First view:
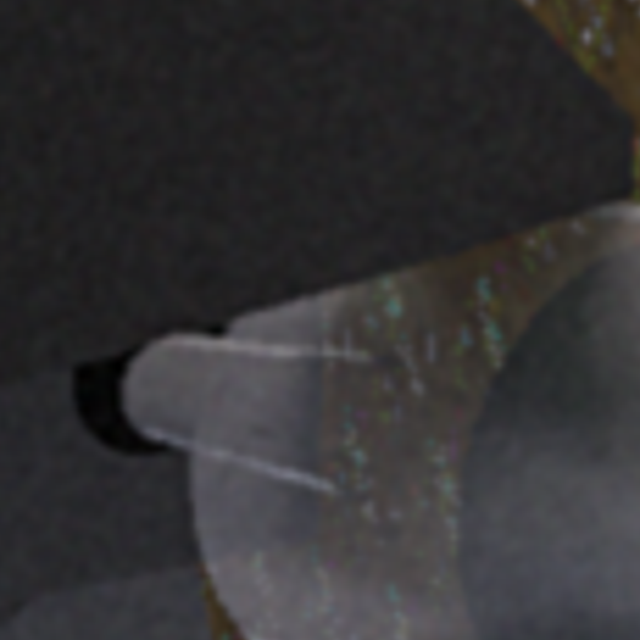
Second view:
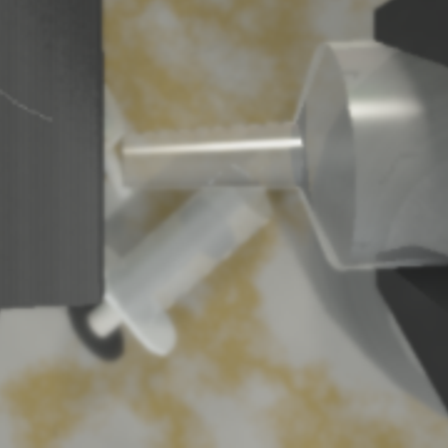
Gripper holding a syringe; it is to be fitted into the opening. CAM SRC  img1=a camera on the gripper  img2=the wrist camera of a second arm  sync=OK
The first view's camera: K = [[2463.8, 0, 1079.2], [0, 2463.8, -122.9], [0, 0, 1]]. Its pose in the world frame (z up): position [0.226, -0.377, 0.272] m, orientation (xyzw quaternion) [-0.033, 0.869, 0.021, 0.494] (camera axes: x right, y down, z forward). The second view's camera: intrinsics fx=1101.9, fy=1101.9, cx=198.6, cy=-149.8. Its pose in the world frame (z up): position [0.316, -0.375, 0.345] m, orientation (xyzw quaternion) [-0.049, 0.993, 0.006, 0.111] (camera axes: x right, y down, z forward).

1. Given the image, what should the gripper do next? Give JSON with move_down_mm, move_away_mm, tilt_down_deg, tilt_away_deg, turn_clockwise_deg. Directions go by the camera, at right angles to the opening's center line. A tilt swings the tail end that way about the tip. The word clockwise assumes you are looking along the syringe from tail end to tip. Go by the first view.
{"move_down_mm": -0.5, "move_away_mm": 0.0, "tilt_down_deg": 0, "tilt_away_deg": 0, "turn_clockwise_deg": 0}
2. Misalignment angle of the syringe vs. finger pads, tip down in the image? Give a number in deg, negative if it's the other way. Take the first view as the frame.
0.0
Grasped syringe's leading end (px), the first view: (172, 386)
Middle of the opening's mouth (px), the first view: (153, 371)
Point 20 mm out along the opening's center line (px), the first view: (410, 421)
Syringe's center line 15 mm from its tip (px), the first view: (363, 425)
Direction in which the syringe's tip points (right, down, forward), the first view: [-0.77, 0.03, 0.64]
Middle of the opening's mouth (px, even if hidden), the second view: (101, 155)
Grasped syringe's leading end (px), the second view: (122, 160)
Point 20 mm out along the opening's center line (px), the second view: (320, 147)
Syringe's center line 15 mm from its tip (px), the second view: (286, 154)
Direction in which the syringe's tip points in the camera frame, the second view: [-0.99, 0.01, -0.11]
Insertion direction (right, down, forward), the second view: [-0.99, 0.01, -0.11]
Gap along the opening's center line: 1.8 mm
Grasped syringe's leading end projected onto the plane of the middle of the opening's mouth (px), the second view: (101, 161)
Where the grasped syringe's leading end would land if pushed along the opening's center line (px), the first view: (151, 382)
